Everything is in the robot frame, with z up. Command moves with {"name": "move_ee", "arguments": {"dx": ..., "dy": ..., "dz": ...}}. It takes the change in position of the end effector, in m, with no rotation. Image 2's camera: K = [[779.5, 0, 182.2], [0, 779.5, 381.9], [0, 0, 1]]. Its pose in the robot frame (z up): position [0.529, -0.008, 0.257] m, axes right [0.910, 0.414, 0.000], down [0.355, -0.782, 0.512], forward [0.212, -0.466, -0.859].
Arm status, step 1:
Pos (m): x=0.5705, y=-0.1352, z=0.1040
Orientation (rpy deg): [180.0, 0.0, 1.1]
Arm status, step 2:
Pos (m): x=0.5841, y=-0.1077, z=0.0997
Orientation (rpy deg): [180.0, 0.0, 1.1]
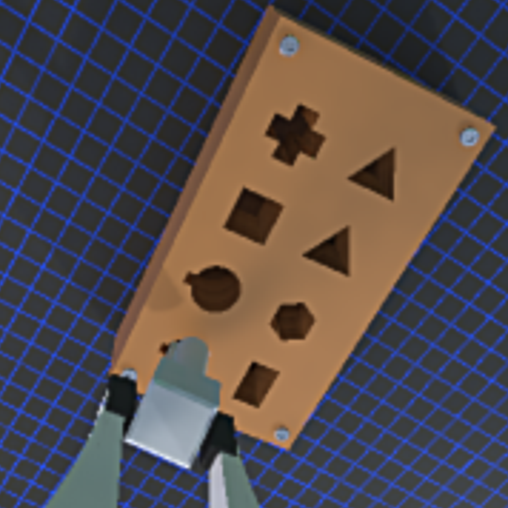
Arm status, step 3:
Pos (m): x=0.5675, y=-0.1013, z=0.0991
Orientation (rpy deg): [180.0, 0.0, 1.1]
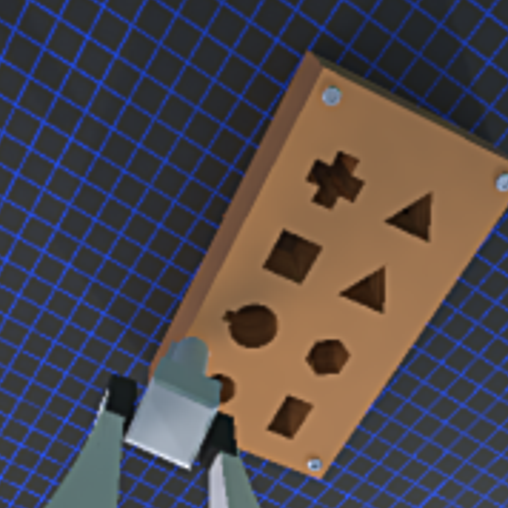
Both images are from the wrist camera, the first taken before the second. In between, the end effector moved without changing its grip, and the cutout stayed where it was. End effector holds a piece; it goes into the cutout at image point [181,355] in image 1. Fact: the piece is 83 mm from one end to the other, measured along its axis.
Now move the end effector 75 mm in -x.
{"name": "move_ee", "arguments": {"dx": -0.0750, "dy": 0.0000, "dz": 0.0000}}

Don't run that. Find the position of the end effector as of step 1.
x=0.5705, y=-0.1352, z=0.1040

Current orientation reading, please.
[180.0, 0.0, 1.1]
